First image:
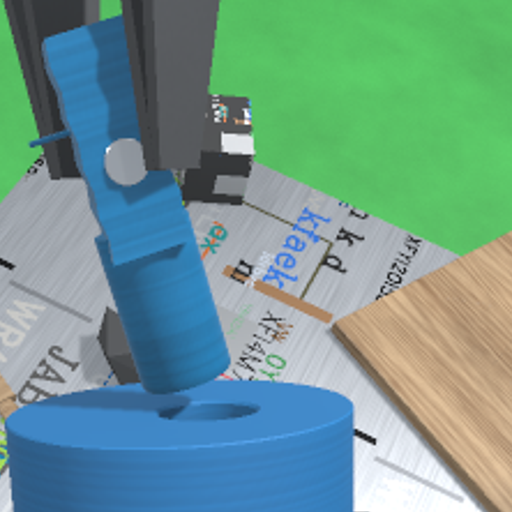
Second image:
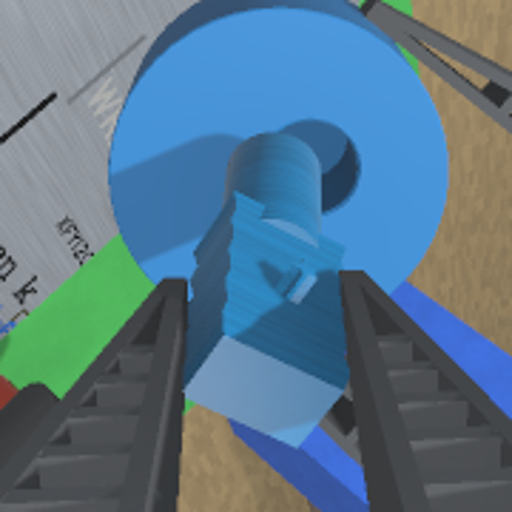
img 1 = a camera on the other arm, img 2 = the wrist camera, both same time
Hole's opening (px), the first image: (207, 410)
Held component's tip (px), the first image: (187, 376)
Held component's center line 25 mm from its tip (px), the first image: (138, 216)
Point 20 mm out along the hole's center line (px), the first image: (201, 274)
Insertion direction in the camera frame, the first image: [0.04, 0.96, 0.27]
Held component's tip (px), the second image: (273, 171)
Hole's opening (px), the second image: (309, 169)
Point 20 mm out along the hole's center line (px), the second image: (316, 207)
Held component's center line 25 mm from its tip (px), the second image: (268, 267)
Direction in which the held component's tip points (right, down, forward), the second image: [0.02, -0.57, 0.82]
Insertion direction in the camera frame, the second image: [-0.03, -0.33, 0.94]
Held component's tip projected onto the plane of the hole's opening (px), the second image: (273, 163)
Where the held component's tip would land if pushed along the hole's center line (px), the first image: (188, 404)
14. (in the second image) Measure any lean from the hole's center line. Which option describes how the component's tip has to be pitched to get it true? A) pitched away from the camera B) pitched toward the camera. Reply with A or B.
A
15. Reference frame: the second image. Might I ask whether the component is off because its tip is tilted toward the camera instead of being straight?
Yes
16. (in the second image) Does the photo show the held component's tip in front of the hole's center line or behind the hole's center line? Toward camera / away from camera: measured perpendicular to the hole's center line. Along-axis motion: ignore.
In front
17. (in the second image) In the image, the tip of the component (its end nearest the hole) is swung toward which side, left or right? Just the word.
right
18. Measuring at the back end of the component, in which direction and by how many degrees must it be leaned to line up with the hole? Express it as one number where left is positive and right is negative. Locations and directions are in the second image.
-5°
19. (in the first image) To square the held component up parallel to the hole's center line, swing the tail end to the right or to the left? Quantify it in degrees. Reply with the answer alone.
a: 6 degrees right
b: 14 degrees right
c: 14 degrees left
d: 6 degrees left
b
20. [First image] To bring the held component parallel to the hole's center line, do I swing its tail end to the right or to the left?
Right
